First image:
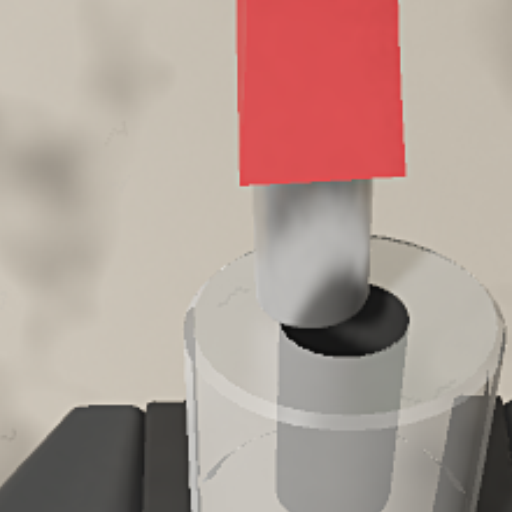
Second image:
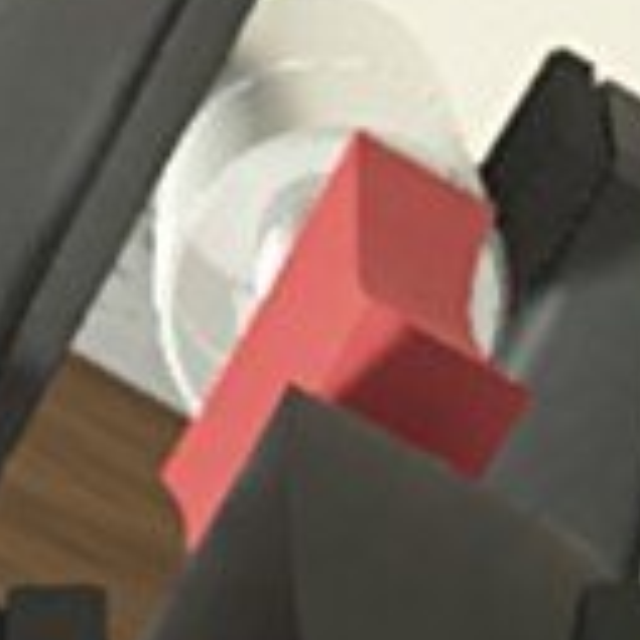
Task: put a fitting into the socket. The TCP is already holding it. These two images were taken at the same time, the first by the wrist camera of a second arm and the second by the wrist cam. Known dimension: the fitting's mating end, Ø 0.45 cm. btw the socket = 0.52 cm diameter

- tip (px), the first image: (312, 295)
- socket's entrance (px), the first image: (344, 317)
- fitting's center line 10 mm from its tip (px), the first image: (313, 47)
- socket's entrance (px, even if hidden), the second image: (334, 310)
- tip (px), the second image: (322, 266)
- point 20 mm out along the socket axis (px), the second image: (368, 508)
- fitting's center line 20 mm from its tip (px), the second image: (328, 460)
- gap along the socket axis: 0.2 mm
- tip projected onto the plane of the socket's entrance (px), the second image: (321, 264)
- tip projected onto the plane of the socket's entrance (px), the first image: (311, 300)
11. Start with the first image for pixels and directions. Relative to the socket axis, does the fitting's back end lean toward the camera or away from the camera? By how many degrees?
1° toward
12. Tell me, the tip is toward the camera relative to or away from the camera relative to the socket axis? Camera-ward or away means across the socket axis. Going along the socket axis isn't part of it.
away
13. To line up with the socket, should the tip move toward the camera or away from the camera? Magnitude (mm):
1.1 mm toward
